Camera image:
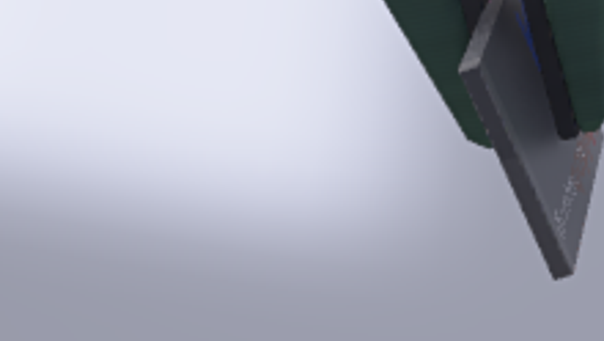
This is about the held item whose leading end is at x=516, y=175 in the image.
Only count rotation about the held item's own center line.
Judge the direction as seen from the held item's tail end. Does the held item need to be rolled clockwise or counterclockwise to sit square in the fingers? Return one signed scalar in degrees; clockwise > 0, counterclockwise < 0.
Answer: -8.2
